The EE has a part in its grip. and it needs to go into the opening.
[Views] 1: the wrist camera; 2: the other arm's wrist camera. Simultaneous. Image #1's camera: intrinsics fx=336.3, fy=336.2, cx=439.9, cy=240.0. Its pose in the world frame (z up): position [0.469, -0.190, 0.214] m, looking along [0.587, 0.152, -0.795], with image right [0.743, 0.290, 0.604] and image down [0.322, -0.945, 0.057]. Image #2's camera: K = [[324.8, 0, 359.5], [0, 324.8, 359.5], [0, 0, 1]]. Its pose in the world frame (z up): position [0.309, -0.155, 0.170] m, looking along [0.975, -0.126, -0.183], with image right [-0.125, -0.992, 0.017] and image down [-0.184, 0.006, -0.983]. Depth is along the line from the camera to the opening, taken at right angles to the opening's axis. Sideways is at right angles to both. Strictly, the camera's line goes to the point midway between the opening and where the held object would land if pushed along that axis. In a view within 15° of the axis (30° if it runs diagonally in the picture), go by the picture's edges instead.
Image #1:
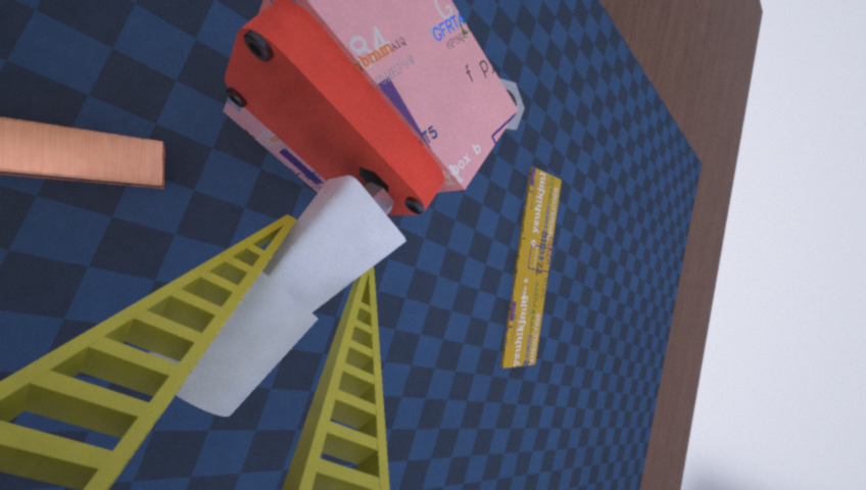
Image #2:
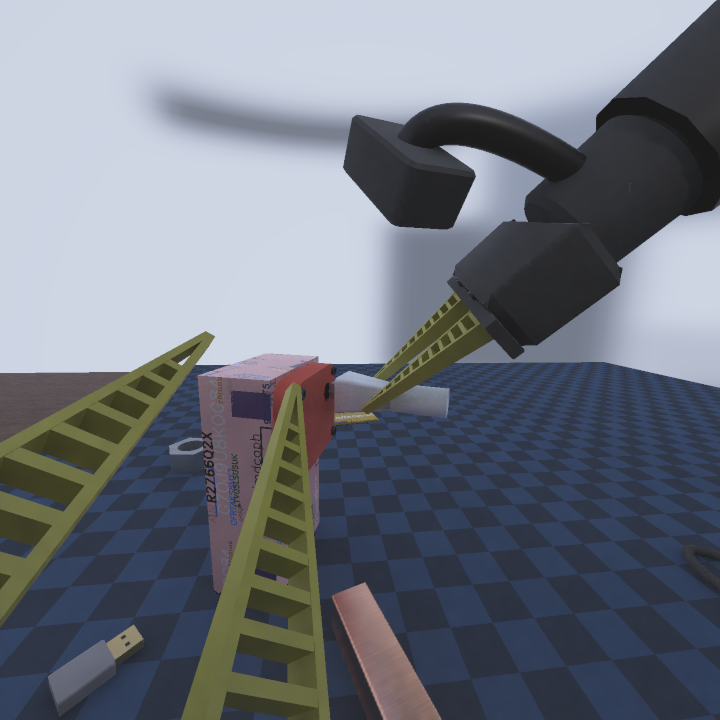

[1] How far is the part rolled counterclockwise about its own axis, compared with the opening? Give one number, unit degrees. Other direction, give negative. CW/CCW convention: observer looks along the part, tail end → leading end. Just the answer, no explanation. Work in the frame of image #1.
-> -1
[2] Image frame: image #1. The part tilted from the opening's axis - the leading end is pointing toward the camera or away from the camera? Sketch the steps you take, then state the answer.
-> If it were straight, the part would be seen about 70° from end-on
It's seen about 68° from end-on
Its tail end leans 70 - 68 = 2° toward the camera, so its leading end points away from the camera
Answer: away
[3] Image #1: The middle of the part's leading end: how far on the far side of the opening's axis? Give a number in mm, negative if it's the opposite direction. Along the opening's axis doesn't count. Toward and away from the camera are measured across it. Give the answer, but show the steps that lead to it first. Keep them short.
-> Image #1: leading end at [381, 195], opening at [373, 180]
Image #2: leading end at [332, 389], opening at [327, 391]
Let g be the gap along the axis, d the offset away from image #1's camera, and s the offset to the right in image #1
s ≈ 4.9 mm
In image #1 it looks 2.3 mm out along the axis: 0.93 g + 0.36 d - 0.01 s = 2.3
In image #2 it looks -1.4 mm across the axis (down is positive): 0.82 d - 0.57 s = -1.4
Solving: g = 1.9 mm, d = 1.7 mm
Answer: 1.7
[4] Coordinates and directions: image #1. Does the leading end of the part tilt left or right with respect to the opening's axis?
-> right
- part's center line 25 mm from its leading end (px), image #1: [328, 248]
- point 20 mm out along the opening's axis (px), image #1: [336, 227]
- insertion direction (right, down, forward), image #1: [0.51, -0.79, 0.33]
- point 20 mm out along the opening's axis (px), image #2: [357, 394]
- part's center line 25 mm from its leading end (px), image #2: [368, 394]
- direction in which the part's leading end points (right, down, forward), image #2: [-0.95, -0.08, 0.31]
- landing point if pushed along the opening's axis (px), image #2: [329, 389]
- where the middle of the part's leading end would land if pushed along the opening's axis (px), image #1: [384, 191]
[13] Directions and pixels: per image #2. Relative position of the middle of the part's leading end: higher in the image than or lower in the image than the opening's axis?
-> higher
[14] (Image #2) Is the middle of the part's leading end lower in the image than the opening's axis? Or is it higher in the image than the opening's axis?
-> higher
